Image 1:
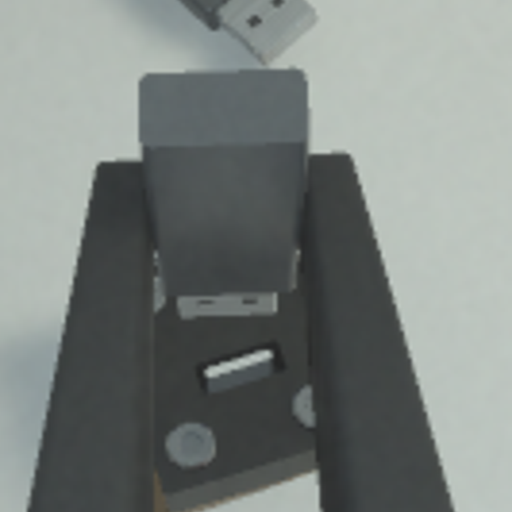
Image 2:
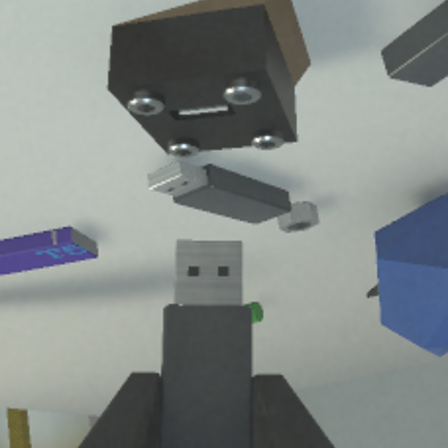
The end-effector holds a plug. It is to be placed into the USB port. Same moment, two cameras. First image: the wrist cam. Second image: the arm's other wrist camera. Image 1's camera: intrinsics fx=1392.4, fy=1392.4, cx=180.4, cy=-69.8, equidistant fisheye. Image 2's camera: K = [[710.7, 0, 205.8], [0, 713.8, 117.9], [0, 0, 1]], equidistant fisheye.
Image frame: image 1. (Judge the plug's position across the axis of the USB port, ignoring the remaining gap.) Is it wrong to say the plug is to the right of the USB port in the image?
Yes

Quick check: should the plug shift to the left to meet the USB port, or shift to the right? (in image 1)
It should shift to the right.

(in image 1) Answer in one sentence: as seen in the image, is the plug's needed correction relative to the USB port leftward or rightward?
Its needed correction is rightward.

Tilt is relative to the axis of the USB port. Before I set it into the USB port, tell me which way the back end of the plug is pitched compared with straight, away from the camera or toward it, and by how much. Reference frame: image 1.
Toward the camera by 2°

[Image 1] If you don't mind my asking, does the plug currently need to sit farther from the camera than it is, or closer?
closer

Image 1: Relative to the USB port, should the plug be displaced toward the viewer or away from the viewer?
Toward the viewer

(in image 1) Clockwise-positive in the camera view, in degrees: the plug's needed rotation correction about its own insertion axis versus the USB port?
-16°

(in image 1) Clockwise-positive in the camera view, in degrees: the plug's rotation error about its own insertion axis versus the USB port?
16°

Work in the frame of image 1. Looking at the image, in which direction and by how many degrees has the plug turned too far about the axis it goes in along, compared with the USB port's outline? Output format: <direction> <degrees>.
clockwise 16
